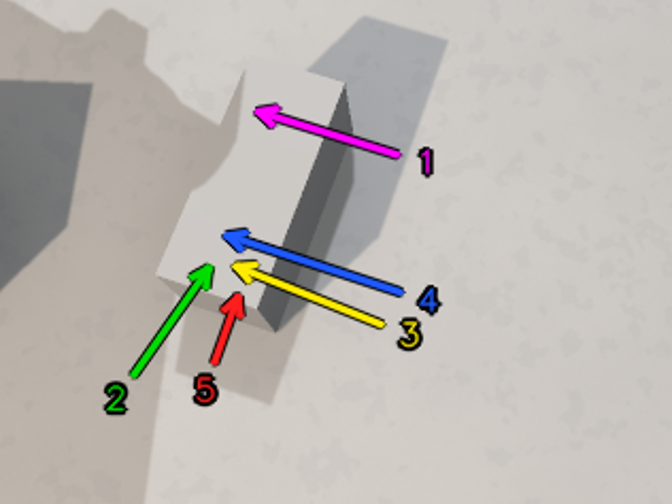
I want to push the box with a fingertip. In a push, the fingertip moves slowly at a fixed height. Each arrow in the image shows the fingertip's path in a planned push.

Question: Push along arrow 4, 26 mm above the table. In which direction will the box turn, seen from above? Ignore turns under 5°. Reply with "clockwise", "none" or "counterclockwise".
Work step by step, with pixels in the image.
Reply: The push goes from [400, 292] to [227, 235].
In the image, it goes mostly left.
The center of mass is at [263, 196]. Projected to the push's height, it's at [261, 191].
The push's line passes below the center of mass.
Pushing left, below the center of mass, turns it clockwise.
Answer: clockwise
